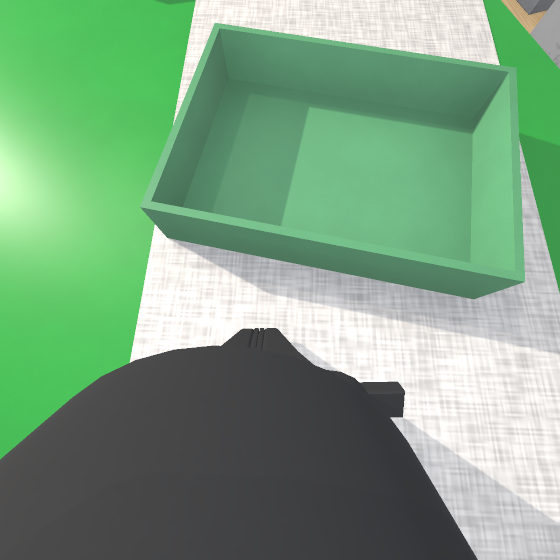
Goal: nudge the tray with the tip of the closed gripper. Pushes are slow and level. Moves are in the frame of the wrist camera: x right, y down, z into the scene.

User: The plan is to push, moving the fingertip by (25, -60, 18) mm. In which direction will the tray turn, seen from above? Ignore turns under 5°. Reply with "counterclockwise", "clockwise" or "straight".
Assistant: straight
